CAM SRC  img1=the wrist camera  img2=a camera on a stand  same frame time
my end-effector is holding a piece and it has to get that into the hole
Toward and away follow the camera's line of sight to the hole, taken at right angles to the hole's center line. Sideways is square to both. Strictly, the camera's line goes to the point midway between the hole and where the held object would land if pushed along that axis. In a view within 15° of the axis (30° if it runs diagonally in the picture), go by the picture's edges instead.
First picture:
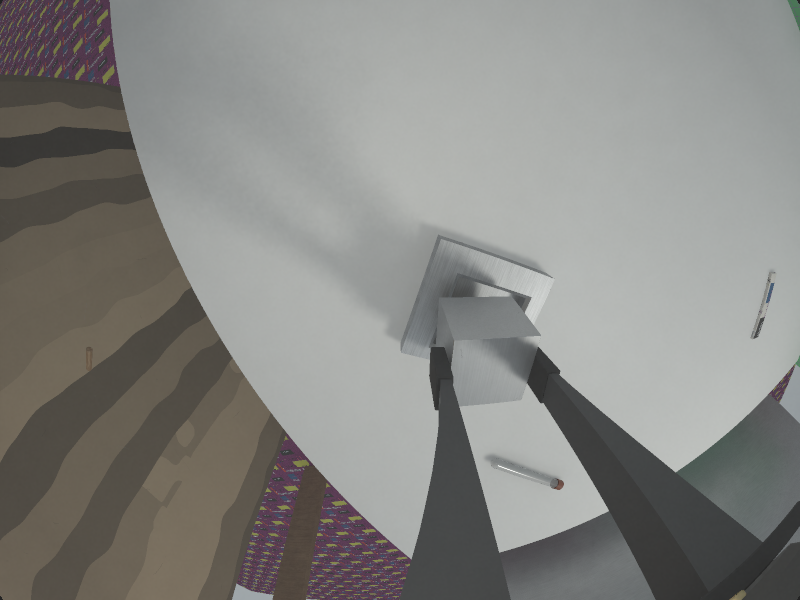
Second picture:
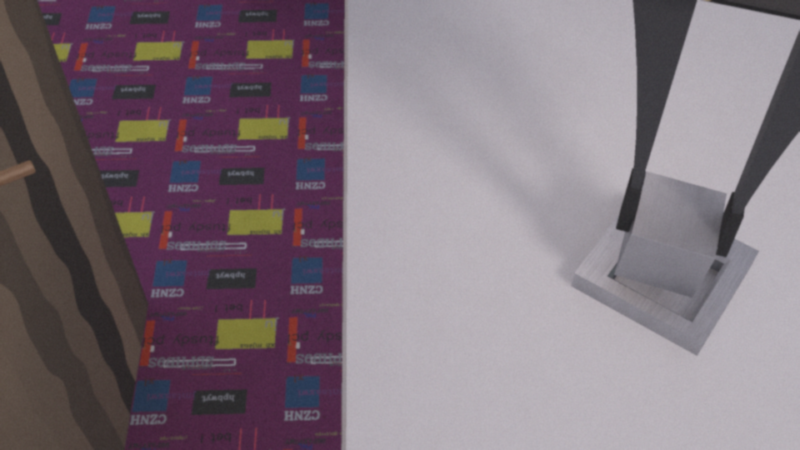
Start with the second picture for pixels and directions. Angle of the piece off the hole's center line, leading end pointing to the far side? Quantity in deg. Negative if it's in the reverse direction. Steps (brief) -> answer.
If it were straight, the piece would be seen about 40° from end-on
It's seen about 35° from end-on
Its tail end leans 40 - 35 = 5° to the near side, so its leading end points to the far side
Answer: 5
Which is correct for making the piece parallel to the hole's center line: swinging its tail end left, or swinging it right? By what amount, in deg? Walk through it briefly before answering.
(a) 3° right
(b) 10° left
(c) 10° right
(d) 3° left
Leading end at (659, 254)
30 mm back along its center line: (677, 218)
If it were straight, that would be at (675, 213)
The difference has a component of 3.8 px right
At about 2.38 px/mm, that's 3.8 / 2.38 = 1.6 mm
Its tail end leans asin(1.6 / 30) = 3° that way, so its leading end points left
Answer: d
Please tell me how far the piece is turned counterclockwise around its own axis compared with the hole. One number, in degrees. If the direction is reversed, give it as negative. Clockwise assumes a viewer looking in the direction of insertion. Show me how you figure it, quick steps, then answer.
Across its leading end, its midline runs from (621, 243) to (698, 265)
Matched to the hole, that would run from (625, 235) to (694, 274)
So it's rolled about 17° counterclockwise
Answer: 17
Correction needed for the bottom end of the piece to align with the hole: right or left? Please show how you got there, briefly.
Leading end at (659, 254), hole at (669, 268)
Gap along the axis ≈ 7.4 mm
Pushed straight in, it lands at (656, 264)
Its miss has a component of 13.8 px left
Scale that way ≈ 2.22 px/mm
Offset = 13.8 / 2.22 = 6.2 mm
Answer: right
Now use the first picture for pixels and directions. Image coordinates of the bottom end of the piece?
(472, 329)
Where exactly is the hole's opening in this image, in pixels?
(480, 322)
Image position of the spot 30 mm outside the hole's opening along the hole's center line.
(496, 353)
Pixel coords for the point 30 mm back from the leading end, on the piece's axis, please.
(489, 367)
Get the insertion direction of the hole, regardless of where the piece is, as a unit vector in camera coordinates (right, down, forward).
[-0.01, -0.38, 0.92]
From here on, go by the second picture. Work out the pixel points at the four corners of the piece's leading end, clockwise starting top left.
(629, 213), (704, 235), (692, 298), (614, 274)
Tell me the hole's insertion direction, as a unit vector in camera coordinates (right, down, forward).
[-0.01, 0.63, 0.78]
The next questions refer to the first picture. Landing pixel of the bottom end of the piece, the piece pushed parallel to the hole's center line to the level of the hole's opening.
(469, 322)
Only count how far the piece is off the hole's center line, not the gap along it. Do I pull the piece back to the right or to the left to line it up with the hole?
right
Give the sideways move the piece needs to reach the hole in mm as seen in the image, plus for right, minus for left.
+5.3 mm
